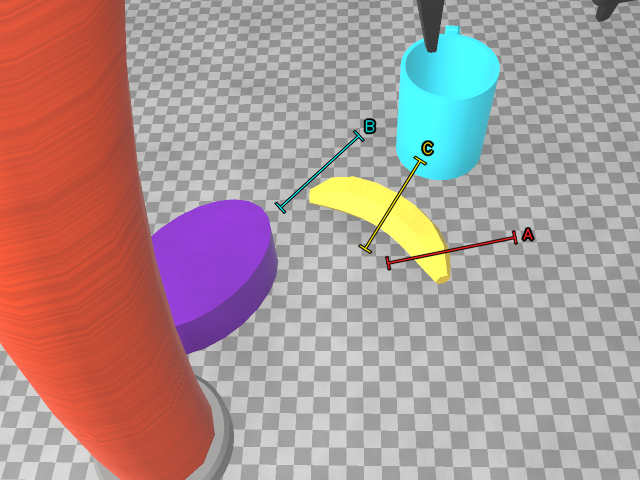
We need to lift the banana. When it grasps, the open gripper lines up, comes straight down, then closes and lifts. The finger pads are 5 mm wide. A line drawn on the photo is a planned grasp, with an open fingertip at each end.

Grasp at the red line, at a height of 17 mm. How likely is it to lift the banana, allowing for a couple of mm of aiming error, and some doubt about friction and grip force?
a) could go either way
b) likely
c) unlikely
c
